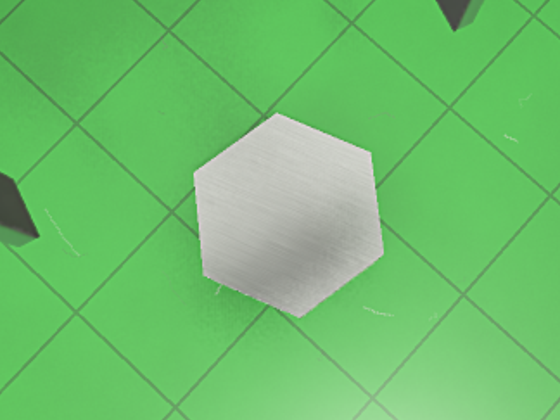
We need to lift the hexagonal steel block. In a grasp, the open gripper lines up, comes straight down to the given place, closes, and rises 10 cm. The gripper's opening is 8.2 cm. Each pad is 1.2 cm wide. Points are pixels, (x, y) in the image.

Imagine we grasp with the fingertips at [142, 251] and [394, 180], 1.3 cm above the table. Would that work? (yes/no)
yes
